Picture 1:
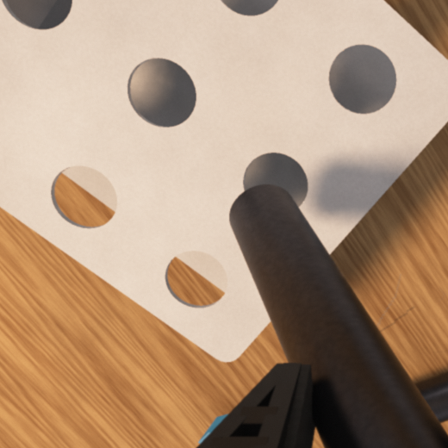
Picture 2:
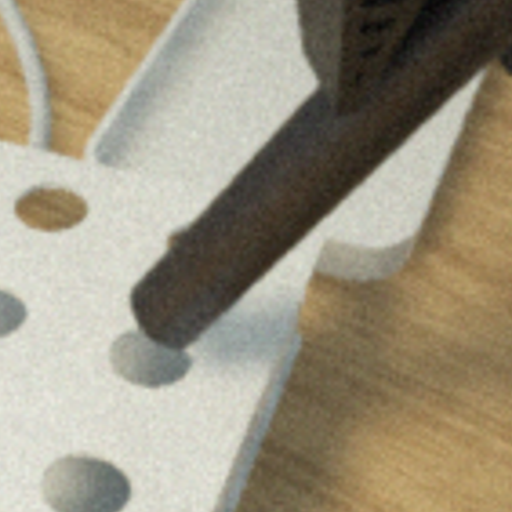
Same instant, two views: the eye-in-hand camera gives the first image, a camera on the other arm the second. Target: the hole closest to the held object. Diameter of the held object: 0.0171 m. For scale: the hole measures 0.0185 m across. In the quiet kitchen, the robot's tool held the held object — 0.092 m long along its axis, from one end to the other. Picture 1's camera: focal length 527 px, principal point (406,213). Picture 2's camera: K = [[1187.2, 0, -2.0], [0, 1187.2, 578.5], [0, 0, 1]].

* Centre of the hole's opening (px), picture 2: (150,356)
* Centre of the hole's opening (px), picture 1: (275,184)
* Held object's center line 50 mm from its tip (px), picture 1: (327,333)
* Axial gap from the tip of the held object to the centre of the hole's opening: 14 mm
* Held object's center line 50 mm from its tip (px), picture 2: (325,150)
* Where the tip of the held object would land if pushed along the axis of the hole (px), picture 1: (273,197)
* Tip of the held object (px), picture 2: (158,319)

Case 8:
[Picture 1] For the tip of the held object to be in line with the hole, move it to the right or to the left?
Right

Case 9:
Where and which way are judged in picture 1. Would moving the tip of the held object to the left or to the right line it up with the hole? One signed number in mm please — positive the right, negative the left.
+1

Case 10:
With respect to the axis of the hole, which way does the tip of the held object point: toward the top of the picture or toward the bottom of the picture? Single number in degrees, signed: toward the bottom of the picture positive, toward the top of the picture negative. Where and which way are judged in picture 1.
-15
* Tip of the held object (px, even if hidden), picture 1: (261,210)

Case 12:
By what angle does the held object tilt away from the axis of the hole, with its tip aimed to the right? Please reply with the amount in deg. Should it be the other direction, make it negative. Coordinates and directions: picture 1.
-26

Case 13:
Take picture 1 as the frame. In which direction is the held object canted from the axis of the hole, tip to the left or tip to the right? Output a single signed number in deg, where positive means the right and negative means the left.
-26
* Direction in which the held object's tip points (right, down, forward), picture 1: [-0.46, -0.47, 0.75]
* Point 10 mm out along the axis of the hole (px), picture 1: (267,192)
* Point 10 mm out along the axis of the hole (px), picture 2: (154,322)
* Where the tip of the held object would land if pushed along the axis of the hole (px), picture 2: (153,369)

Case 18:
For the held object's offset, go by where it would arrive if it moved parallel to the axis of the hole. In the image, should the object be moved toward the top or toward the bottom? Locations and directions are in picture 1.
Top

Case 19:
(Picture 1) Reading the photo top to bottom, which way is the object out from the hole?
Toward the bottom
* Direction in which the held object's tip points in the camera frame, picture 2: [-0.47, 0.41, 0.79]

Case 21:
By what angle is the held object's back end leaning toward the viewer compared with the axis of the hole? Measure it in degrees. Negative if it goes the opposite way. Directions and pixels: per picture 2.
+2

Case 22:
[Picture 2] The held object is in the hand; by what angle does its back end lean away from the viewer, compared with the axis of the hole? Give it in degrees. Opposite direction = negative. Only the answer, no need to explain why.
-2
